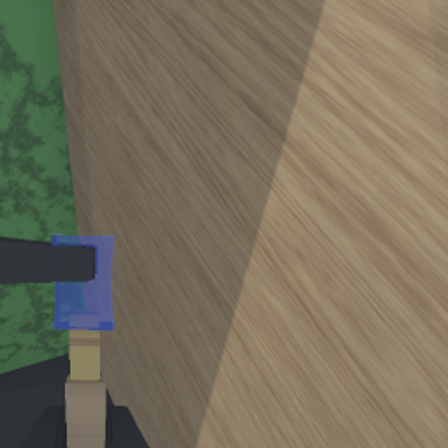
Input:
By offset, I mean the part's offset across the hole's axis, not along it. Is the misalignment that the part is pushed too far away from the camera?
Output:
No
